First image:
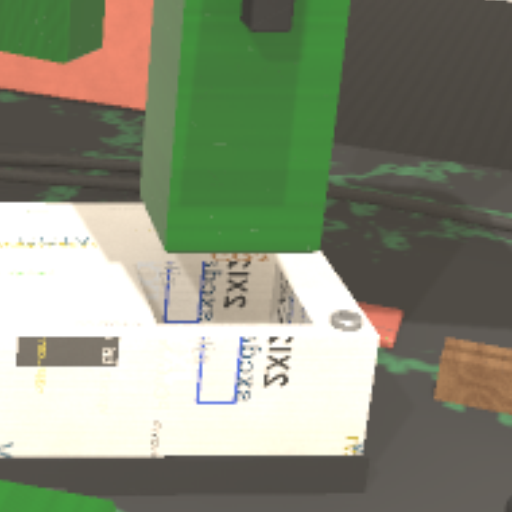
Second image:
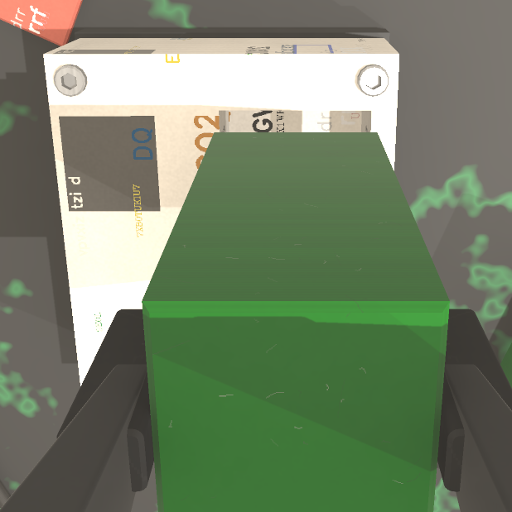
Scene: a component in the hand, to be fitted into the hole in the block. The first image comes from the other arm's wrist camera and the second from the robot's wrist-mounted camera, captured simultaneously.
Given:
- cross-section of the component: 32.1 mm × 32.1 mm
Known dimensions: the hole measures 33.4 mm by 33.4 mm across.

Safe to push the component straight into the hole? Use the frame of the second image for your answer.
Yes. It's lined up and straight, so guide it straight in.
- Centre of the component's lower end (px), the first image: [225, 225]
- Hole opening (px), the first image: [219, 291]
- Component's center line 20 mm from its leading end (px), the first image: [233, 137]
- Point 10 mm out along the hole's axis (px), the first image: [223, 249]
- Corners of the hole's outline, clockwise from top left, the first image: [132, 261], [275, 261], [314, 324], [156, 324]
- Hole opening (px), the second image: [295, 182]
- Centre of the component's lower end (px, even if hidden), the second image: [295, 207]
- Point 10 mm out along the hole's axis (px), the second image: [295, 197]
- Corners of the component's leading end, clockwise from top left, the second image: [219, 135], [372, 135], [367, 274], [224, 274]
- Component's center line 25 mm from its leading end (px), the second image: [295, 256]
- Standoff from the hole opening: 15.6 mm
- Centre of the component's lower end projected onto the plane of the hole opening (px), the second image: [295, 183]
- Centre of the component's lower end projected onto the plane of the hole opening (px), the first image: [218, 291]

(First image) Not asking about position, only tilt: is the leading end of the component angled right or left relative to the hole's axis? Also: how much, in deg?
0°
